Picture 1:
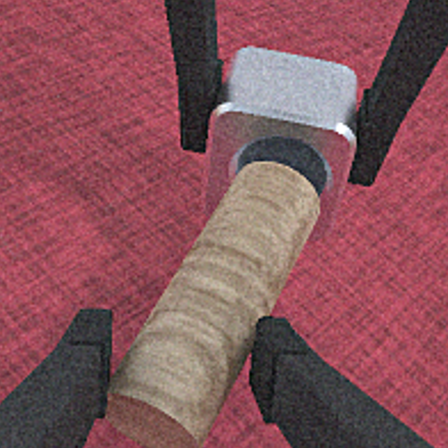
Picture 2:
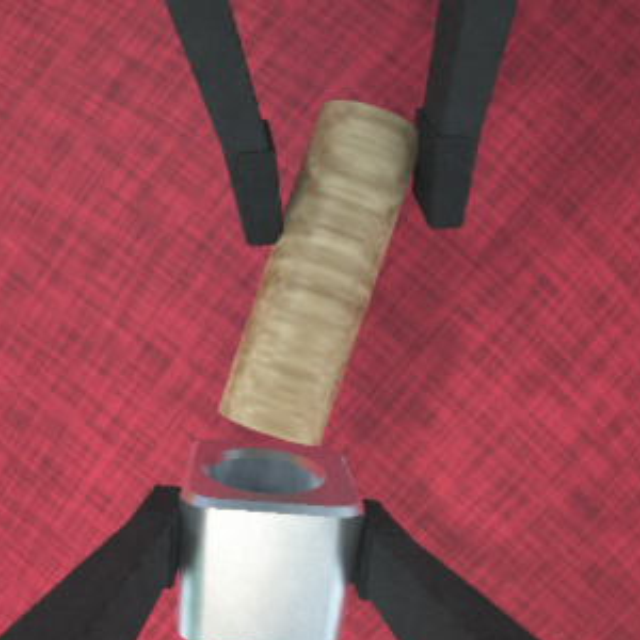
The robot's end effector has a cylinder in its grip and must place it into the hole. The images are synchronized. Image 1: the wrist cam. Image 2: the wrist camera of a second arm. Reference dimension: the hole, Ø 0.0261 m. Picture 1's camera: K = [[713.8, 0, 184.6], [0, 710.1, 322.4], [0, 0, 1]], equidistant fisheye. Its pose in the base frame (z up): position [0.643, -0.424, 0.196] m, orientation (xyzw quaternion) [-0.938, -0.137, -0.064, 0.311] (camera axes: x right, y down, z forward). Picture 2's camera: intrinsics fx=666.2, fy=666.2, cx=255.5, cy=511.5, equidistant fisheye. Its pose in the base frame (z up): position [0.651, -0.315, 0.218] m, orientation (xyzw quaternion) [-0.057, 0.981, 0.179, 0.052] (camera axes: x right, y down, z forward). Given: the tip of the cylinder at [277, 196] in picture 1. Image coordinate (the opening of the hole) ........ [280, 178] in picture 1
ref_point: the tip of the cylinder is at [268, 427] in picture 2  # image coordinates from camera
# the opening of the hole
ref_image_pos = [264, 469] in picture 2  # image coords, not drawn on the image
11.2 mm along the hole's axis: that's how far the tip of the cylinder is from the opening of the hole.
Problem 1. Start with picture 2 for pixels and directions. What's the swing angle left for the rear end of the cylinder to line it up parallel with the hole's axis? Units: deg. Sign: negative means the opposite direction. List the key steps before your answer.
Leading end at [268, 427]
50 mm back along its center line: [338, 221]
If it were straight, that would be at [289, 207]
The difference has a component of 51.1 px right
At about 4.57 px/mm, that's 51.1 / 4.57 = 11.2 mm
Its rear end leans asin(11.2 / 50) = 13° that way, so its leading end points left
=> 13
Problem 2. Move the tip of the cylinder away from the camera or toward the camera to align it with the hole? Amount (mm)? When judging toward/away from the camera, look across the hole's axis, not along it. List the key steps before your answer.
Picture 2: leading end at [268, 427], hole at [264, 469]
Picture 1: leading end at [277, 196], hole at [280, 178]
Let g be the gap along the axis, d the offset away from picture 2's camera, and s the offset to the right in picture 2
s ≈ 0.1 mm
In picture 2 it looks 9.7 mm out along the axis: 0.94 g + 0.35 d = 9.7
In picture 1 it looks 5.0 mm out along the axis: 0.6 g + 0.8 d - 0.07 s = 5.0
Solving: g = 11.1 mm, d = -2.1 mm
=> 2.1 mm away
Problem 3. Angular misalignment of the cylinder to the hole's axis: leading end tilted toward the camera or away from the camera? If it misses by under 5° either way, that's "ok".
Toward
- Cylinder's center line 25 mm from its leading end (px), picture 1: [241, 261]
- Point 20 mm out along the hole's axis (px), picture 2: [271, 387]
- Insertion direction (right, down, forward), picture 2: [-0.08, 0.91, 0.41]
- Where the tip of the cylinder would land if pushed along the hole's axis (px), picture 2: [264, 472]
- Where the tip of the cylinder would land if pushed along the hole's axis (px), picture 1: [281, 172]
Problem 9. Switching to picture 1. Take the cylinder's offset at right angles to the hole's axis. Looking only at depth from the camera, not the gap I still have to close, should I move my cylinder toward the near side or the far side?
Toward the far side.
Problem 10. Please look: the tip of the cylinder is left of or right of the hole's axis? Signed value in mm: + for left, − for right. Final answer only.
0.0
